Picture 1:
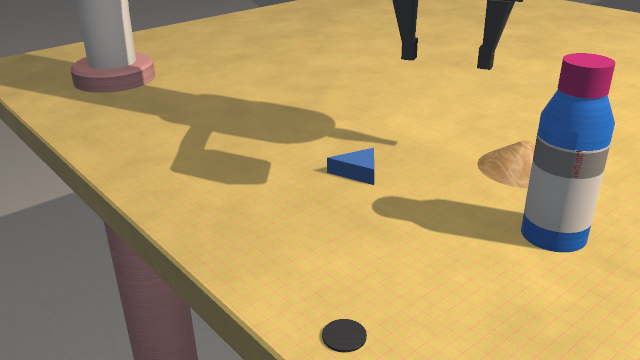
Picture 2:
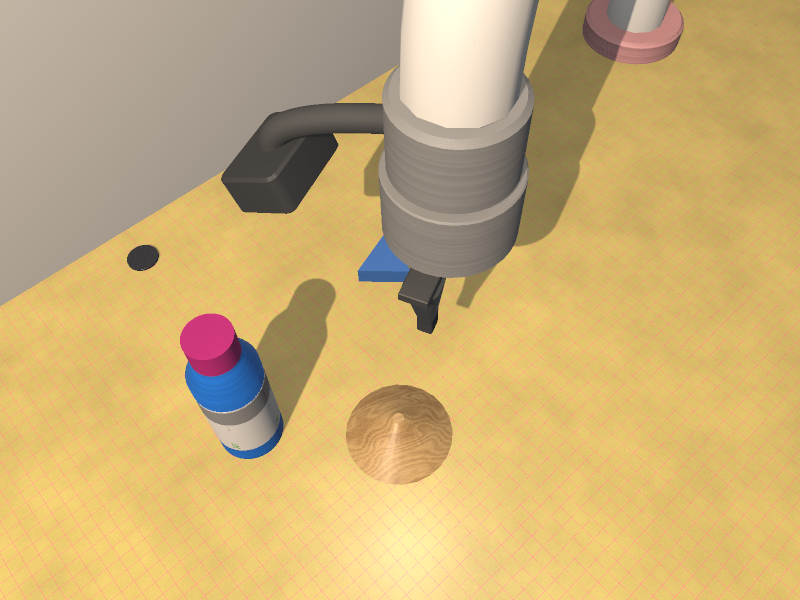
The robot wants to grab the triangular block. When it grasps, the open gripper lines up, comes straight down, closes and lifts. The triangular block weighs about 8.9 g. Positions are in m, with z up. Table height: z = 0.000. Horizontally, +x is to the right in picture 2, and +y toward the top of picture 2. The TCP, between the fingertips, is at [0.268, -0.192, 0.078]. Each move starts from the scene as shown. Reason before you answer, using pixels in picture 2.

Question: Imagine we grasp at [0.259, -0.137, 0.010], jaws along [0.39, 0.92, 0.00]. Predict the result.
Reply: Open fingertips: [414, 302] and [439, 250]
Their height above the table: 0.010 m
Way in: clear.
Between the pads: nothing. They close 0.008 m to the side of it.
Answer: The fingers miss it, and close on air.

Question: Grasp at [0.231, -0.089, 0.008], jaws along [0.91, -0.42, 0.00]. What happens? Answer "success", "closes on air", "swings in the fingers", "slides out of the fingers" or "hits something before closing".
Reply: Open fingertips: [360, 215] and [419, 236]
Their height above the table: 0.008 m
Way in: clear.
Between the pads: nothing. They close 0.006 m to the side of it.
Answer: closes on air
